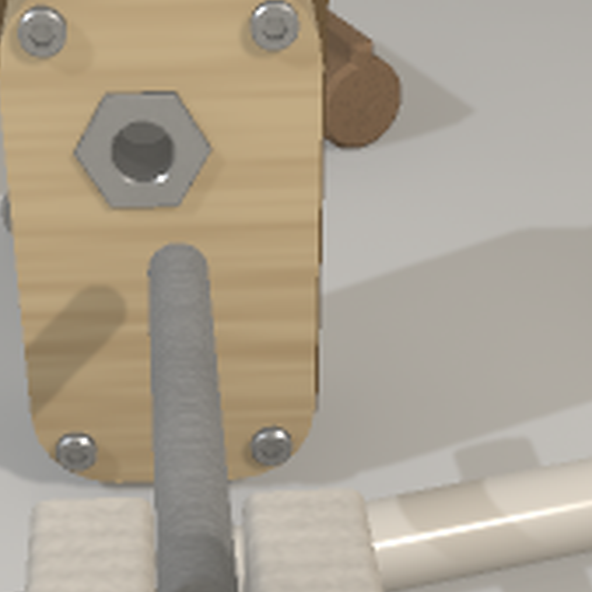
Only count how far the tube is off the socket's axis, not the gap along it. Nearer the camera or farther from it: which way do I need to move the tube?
Nearer the camera.
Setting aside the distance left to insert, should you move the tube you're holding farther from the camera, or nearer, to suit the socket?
Nearer
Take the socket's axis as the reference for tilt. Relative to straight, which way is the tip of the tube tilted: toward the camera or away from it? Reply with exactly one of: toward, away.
away
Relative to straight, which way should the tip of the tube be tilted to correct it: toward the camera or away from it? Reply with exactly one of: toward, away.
toward
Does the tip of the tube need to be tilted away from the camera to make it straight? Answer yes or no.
no
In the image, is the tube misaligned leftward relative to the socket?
No
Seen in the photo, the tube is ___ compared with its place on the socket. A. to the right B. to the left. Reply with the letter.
A
